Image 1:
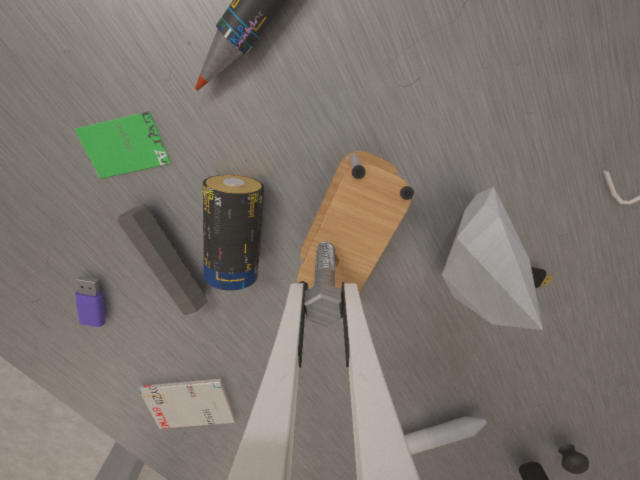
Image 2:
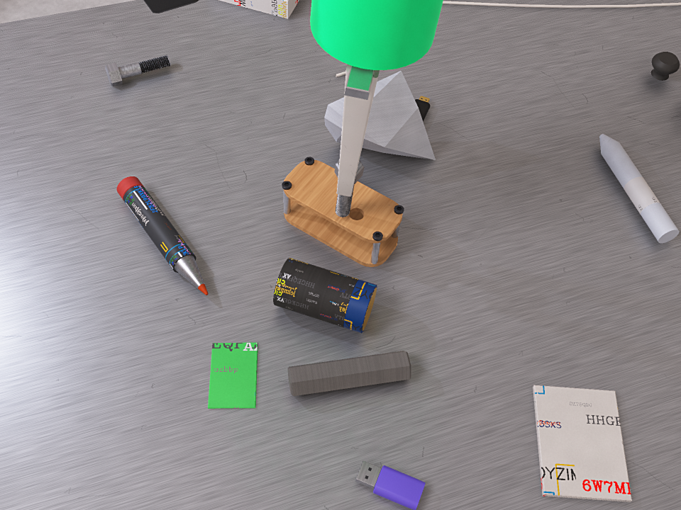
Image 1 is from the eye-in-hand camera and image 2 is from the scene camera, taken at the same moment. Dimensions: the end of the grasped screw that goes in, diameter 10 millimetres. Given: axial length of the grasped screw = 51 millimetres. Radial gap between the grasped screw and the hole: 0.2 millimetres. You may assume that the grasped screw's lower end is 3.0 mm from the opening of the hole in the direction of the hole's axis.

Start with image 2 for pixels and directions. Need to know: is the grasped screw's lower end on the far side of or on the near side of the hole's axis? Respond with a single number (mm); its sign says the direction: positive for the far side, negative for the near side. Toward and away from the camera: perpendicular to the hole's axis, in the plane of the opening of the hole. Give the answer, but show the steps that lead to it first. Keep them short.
Image 2: tip at [342, 211], hole at [356, 214]
Image 1: tip at [325, 248], hole at [329, 261]
Let g be the gap along the axis, d the offset away from image 2's camera, and s the offset to the right in image 2
s ≈ -9.7 mm
In image 2 it looks 0.6 mm out along the axis: 0.61 g + 0.79 d + 0.01 s = 0.6
In image 1 it looks -2.0 mm across the axis (right is positive): 1.0 d + 0.06 s = -2.0
Solving: g = 3.0 mm, d = -1.4 mm
=> -1.4

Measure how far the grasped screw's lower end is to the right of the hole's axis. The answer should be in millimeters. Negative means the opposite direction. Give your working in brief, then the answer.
Tip at [342, 211], hole at [356, 214]
Gap along the axis ≈ 3.0 mm
Pushed straight in, it lands at [342, 214]
Its miss has a component of 14.2 px left
Scale that way ≈ 1.47 px/mm
Offset = 14.2 / 1.47 = 9.7 mm
=> -9.7
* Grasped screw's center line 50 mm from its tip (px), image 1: [323, 311]
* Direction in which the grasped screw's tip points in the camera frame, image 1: [0.02, -0.50, 0.87]
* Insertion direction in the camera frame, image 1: [0.00, -0.45, 0.89]
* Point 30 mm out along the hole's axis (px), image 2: [359, 186]
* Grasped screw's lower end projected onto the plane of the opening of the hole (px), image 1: [325, 246]
